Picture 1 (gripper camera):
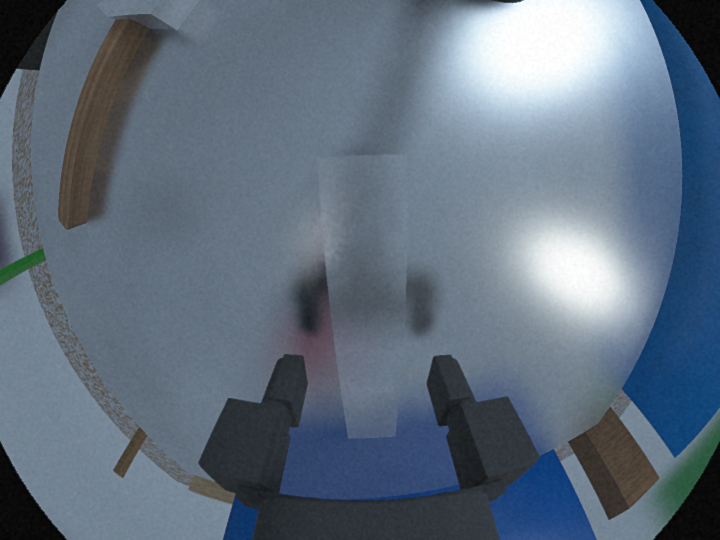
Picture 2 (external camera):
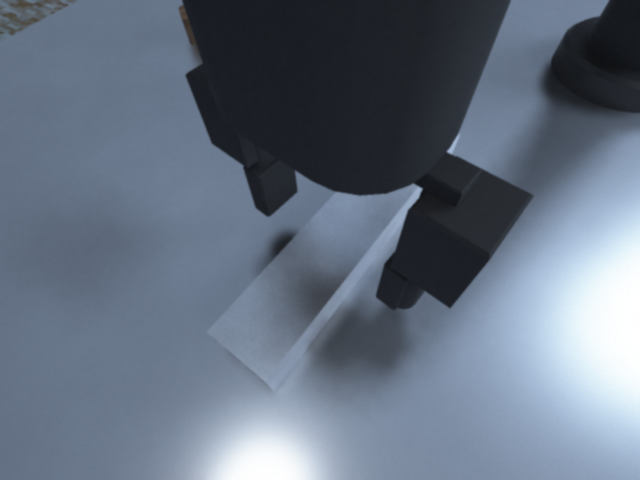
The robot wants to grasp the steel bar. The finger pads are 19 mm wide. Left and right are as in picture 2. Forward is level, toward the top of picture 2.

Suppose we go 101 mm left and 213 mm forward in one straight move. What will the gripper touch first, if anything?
The steel bar
